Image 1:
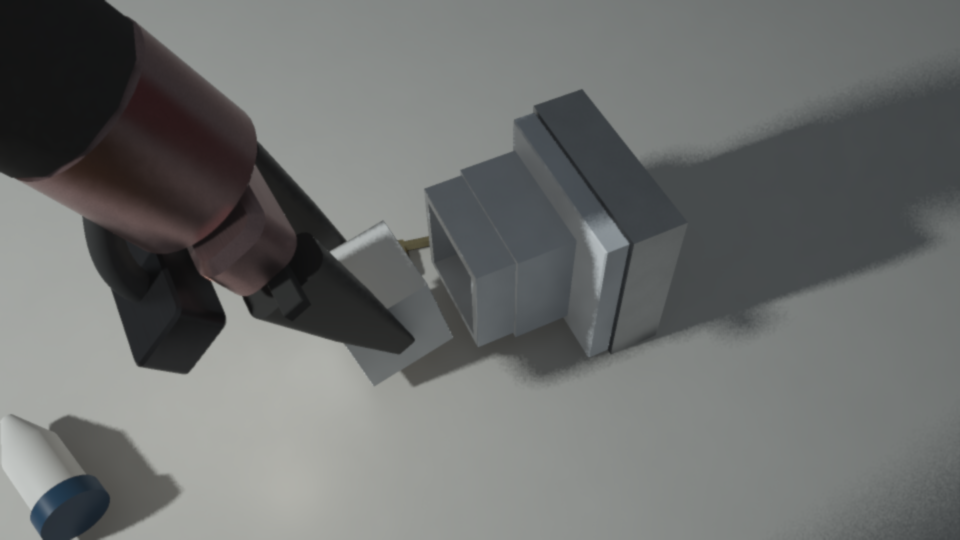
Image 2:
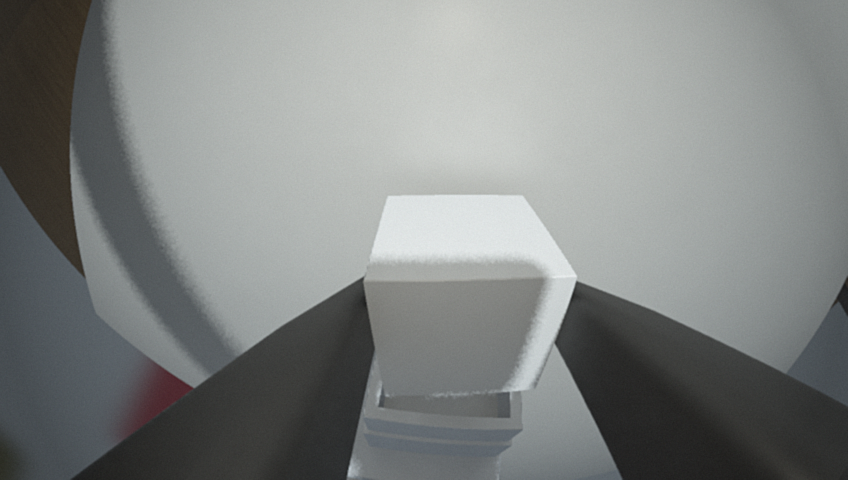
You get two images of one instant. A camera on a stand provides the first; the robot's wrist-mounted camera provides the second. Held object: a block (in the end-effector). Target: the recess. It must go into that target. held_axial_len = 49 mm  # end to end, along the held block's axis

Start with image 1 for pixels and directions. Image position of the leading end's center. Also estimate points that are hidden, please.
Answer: (418, 279)
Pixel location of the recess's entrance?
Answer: (451, 269)
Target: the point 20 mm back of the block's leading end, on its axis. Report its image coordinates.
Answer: (385, 299)
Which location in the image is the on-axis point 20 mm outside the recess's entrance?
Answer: (416, 283)
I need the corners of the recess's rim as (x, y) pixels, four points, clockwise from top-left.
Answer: (428, 202), (471, 277), (473, 334), (434, 262)
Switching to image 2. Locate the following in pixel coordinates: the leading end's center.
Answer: (456, 339)
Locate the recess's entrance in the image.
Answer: (449, 357)
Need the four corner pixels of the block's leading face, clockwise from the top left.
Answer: (395, 297), (507, 295), (535, 389), (384, 395)
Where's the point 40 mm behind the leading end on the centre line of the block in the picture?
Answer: (462, 252)
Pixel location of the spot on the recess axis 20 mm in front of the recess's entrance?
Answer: (455, 334)
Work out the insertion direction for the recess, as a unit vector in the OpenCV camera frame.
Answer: [-0.06, 0.75, 0.65]
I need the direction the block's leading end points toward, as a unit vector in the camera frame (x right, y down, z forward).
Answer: [0.02, 0.87, 0.50]
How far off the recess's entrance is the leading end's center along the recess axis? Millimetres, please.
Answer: 18.1 mm
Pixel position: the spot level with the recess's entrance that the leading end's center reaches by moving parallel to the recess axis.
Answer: (450, 360)
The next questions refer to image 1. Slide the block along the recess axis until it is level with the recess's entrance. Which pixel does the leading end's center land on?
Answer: (450, 267)
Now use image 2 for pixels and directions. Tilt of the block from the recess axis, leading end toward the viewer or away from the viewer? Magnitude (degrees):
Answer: Toward, 9°
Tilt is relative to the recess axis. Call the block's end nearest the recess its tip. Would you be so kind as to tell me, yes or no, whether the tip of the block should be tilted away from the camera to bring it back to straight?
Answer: Yes
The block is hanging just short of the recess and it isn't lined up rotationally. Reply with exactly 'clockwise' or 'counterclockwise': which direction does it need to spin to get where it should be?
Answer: clockwise
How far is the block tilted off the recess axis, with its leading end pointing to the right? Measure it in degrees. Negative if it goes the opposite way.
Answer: 7
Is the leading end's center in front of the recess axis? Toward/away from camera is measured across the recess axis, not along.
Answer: Yes
